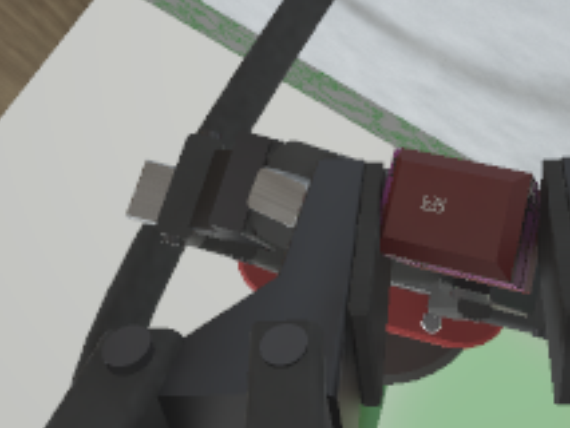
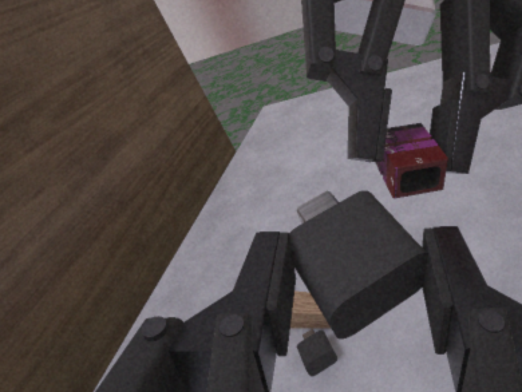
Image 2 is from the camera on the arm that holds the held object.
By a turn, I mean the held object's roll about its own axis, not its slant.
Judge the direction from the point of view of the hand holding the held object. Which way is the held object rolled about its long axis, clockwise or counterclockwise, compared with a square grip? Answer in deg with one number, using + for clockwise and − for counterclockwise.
-6.7
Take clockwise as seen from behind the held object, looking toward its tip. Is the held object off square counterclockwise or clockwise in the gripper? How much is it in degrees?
counterclockwise, 6.7°
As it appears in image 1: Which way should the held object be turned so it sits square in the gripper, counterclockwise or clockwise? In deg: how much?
counterclockwise, 6.7°
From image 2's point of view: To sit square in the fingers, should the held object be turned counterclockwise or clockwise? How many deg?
clockwise, 6.7°
